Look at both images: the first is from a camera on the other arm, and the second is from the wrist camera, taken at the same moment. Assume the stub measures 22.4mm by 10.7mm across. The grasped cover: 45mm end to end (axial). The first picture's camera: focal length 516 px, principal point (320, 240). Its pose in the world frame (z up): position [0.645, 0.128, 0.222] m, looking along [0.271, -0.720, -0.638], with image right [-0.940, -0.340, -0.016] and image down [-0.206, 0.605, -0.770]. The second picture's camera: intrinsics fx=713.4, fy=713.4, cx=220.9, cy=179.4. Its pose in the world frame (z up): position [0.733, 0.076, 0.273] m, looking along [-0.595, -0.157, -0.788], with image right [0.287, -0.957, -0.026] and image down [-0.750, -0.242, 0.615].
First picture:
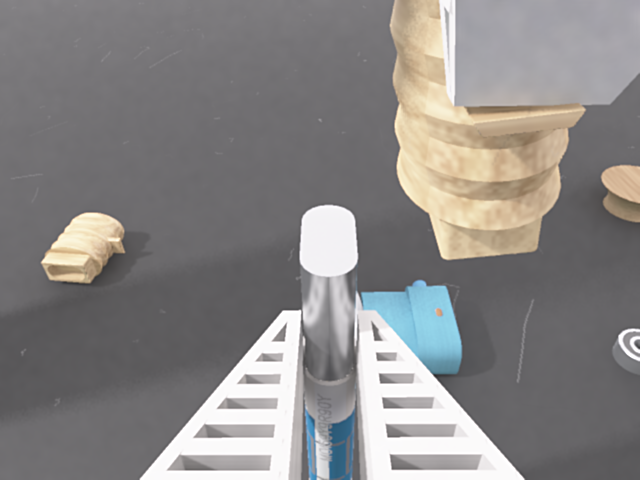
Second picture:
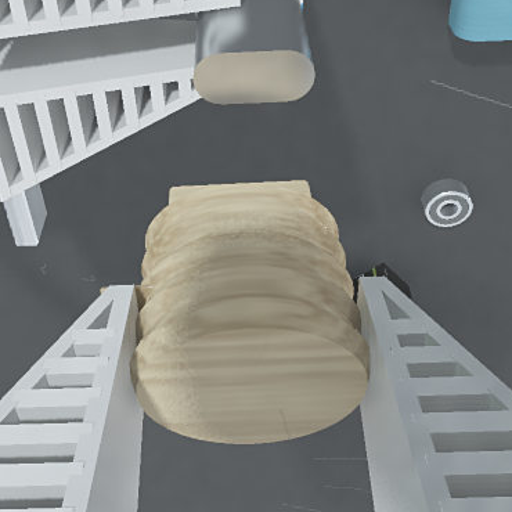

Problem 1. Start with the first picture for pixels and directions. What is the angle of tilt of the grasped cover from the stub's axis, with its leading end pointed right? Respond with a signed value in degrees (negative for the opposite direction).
7
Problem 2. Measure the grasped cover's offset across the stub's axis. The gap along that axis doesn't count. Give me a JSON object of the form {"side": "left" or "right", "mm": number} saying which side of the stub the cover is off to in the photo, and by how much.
{"side": "right", "mm": 26}
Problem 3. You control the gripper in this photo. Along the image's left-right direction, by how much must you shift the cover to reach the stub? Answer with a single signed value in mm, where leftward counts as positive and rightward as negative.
+26 mm
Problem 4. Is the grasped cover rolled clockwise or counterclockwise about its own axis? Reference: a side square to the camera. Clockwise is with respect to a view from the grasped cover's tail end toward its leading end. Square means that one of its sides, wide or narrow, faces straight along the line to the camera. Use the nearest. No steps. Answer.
counterclockwise
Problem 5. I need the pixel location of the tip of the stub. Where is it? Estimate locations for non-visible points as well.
(328, 237)
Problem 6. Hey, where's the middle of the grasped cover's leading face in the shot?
(471, 210)
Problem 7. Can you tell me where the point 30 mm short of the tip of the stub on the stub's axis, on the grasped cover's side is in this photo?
(327, 89)
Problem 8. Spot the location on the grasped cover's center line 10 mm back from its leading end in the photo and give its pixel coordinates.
(473, 160)
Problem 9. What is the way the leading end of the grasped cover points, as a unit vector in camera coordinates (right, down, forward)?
[0.13, 0.79, 0.60]
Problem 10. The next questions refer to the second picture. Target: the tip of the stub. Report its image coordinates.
(253, 78)
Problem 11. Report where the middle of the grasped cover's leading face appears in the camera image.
(240, 215)
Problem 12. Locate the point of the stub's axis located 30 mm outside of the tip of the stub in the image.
(261, 177)
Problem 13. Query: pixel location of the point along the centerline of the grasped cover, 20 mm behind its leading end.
(244, 280)
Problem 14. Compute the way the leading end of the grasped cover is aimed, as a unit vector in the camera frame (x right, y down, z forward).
[-0.02, -0.52, 0.86]
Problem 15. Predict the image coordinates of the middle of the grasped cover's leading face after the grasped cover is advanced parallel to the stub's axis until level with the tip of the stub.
(239, 187)
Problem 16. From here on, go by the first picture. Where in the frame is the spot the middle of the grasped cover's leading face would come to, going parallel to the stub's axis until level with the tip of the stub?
(463, 248)
